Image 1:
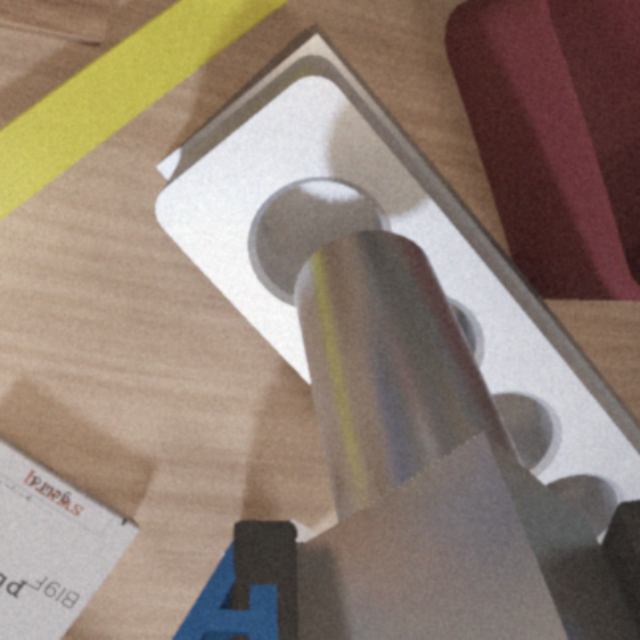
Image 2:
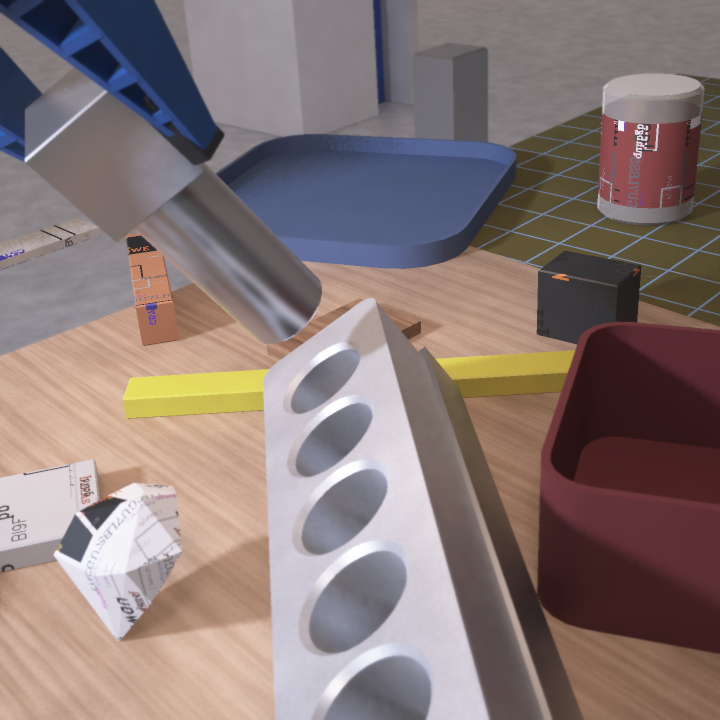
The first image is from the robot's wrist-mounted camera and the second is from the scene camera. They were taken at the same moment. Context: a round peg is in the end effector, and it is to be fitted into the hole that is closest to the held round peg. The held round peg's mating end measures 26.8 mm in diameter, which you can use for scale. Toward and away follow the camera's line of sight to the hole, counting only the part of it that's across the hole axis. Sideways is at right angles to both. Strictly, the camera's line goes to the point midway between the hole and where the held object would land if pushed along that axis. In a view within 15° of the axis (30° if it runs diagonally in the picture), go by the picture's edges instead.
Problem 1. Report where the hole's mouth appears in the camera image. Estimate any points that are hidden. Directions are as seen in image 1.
(320, 246)

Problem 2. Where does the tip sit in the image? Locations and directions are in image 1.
(363, 286)

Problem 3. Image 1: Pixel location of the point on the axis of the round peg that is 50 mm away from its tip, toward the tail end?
(427, 483)

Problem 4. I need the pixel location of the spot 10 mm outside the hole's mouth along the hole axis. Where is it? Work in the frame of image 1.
(320, 264)

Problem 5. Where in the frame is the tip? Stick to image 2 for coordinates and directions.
(289, 310)

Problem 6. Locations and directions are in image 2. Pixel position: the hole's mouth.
(321, 377)

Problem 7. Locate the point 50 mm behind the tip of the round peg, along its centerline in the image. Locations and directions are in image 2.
(181, 206)

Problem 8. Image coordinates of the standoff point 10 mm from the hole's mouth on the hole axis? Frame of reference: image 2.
(302, 356)

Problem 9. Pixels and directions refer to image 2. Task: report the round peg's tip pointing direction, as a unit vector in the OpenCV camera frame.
[0.57, 0.55, 0.61]

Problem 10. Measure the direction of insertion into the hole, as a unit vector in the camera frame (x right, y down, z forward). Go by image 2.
[0.59, 0.68, 0.43]

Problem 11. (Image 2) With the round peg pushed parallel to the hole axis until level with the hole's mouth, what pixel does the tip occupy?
(341, 368)

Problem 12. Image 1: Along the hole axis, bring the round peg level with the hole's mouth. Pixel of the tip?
(356, 236)

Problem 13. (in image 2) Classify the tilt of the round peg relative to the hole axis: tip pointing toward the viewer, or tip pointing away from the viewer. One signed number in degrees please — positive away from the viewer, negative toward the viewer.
12

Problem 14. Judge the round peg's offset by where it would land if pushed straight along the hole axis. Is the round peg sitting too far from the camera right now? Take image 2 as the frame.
No

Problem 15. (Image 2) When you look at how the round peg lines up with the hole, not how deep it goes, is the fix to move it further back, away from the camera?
Yes

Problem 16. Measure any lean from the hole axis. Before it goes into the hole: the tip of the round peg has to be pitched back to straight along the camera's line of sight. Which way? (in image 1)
Away from the lens

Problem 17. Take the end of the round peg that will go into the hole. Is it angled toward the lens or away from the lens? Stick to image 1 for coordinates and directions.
Toward the lens

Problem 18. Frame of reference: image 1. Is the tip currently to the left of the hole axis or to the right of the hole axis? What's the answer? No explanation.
Right

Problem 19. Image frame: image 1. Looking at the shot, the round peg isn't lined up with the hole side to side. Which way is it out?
Right
